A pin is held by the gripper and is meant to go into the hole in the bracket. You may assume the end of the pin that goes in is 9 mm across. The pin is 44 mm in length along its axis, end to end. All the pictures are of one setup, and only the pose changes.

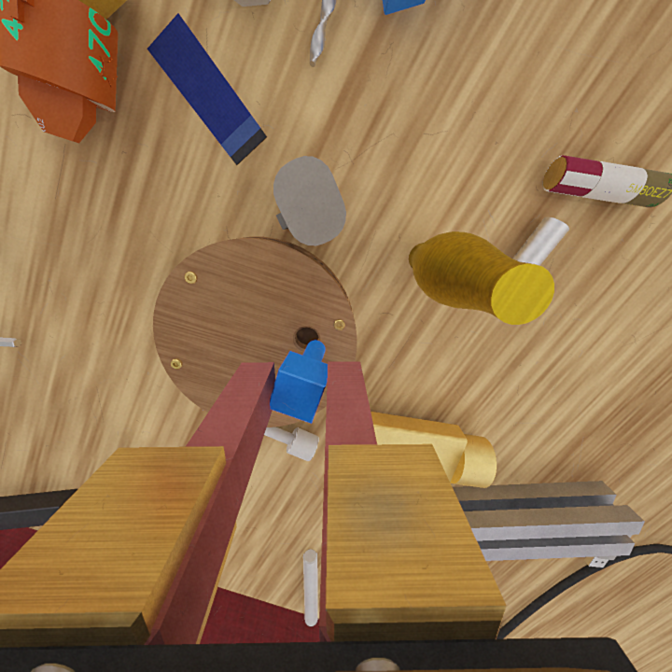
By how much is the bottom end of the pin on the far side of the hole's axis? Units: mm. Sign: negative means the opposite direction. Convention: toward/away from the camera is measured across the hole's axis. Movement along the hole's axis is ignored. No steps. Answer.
3
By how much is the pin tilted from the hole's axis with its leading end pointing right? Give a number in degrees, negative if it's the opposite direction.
7
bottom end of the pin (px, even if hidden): (316, 347)
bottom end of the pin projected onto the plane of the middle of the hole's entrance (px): (316, 347)
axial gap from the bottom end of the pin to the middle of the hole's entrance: 1 mm

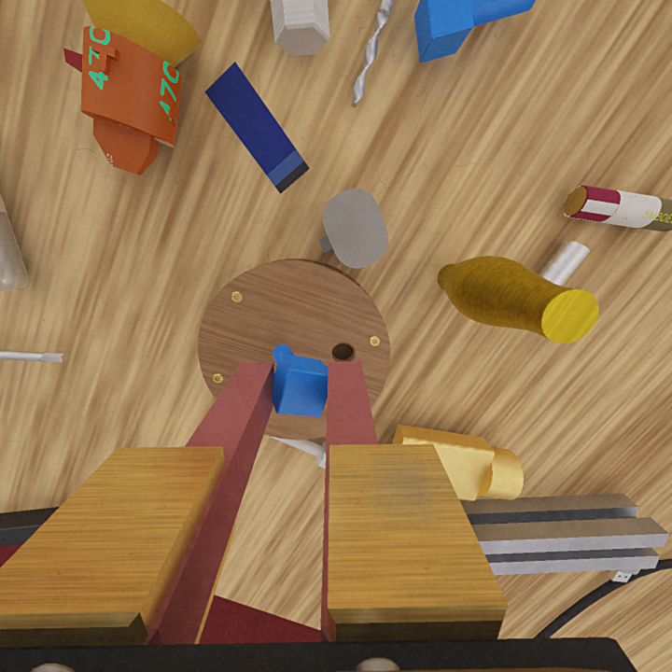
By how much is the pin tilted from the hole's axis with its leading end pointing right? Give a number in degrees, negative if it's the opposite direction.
-20
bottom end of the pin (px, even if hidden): (281, 352)
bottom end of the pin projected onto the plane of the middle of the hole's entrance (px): (283, 347)
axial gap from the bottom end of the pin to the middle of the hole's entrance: 7 mm

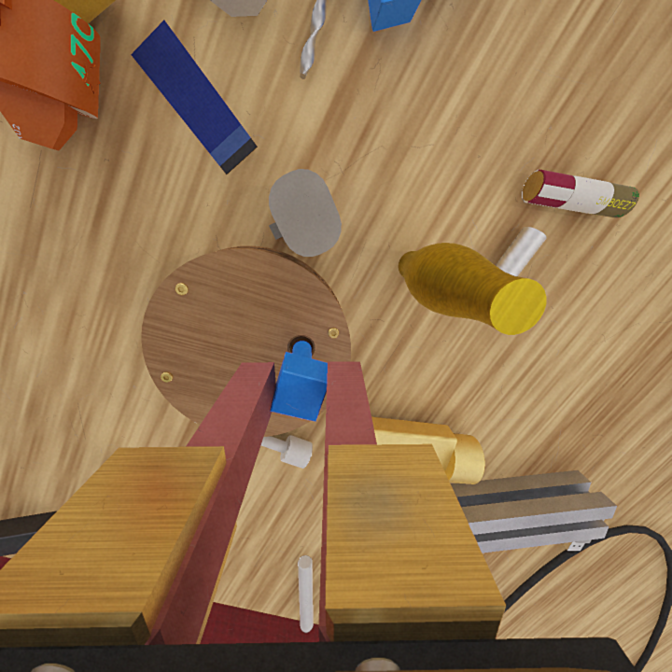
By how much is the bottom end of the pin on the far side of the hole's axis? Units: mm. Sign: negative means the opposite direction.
0
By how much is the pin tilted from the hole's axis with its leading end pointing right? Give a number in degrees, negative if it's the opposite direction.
0
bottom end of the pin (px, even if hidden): (302, 348)
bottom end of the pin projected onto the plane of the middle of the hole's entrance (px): (302, 348)
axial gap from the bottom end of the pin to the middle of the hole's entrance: 0 mm

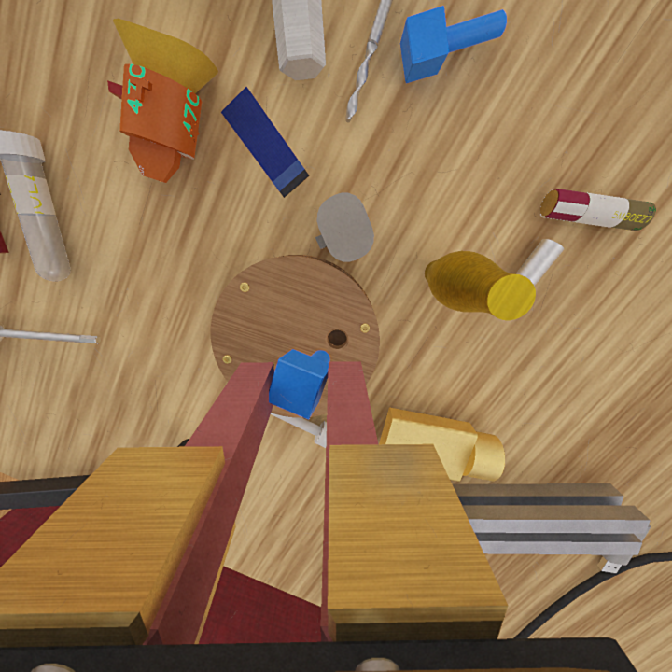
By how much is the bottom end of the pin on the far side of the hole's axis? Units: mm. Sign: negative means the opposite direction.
2
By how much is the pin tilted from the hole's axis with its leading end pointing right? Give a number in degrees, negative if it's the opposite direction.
9
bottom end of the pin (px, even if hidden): (321, 358)
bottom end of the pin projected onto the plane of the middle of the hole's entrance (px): (325, 341)
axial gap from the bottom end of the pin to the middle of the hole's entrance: 26 mm

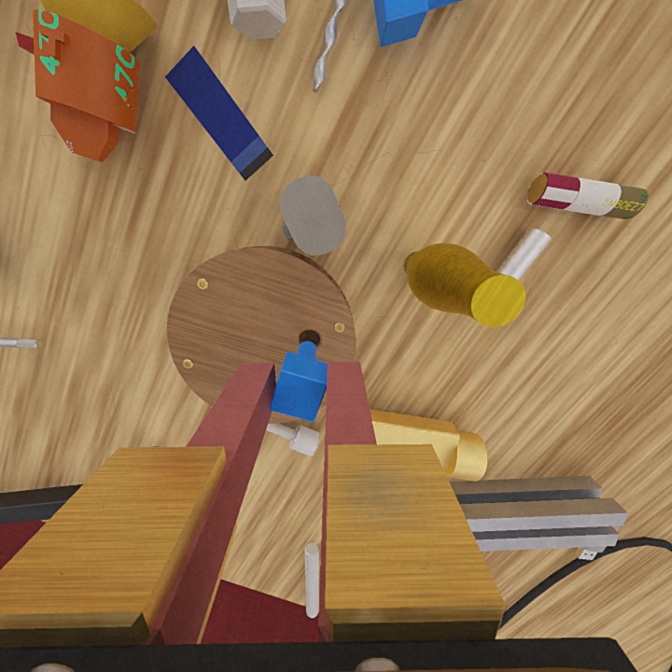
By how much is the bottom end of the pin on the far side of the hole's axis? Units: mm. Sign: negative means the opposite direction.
0
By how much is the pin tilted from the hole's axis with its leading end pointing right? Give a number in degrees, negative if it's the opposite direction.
0
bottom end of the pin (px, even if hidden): (307, 348)
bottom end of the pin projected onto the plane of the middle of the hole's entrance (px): (309, 340)
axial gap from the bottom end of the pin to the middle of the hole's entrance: 11 mm

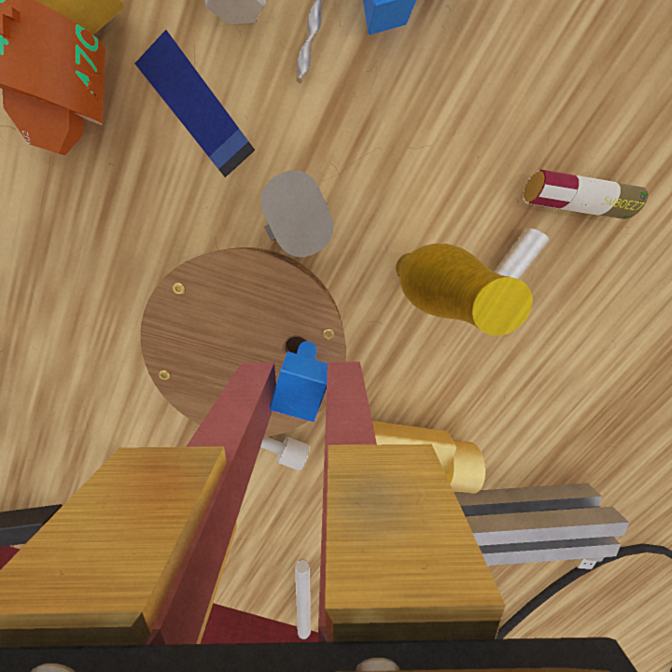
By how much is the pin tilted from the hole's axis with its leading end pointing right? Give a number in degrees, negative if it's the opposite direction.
1
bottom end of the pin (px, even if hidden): (307, 348)
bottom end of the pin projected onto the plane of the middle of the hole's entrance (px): (307, 348)
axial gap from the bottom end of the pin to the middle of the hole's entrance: 0 mm

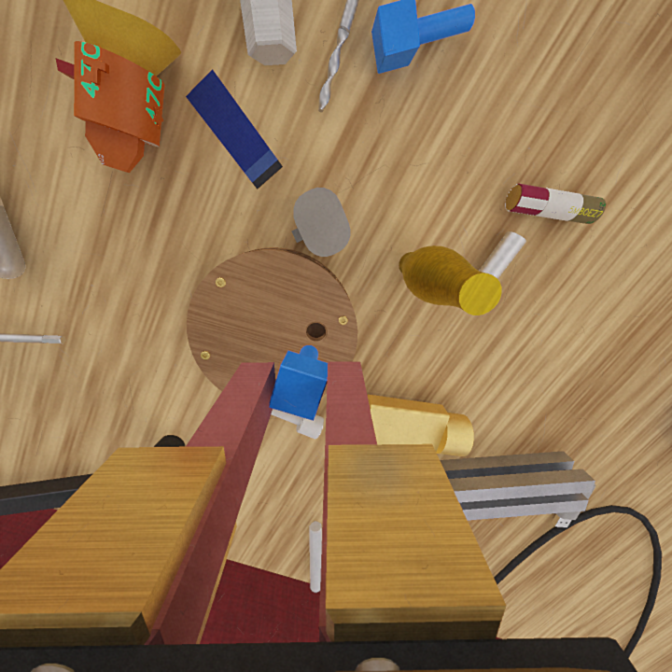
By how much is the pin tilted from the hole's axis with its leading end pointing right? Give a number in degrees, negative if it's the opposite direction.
4
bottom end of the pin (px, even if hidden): (309, 353)
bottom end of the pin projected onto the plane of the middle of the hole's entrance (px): (310, 332)
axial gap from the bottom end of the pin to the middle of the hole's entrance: 30 mm

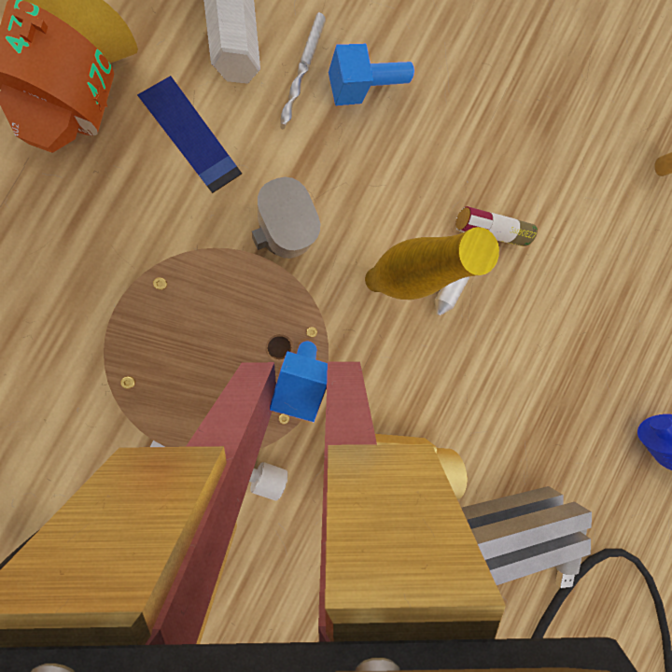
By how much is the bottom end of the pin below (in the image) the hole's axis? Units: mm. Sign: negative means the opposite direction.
0
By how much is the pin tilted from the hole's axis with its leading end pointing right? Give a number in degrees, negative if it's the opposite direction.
14
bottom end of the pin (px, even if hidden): (307, 348)
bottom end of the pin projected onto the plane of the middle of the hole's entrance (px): (306, 348)
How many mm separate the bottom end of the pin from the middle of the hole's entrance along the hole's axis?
Can't tell exactly when looking along the axis: about 0 to 7 mm. A look from the side would settle it.
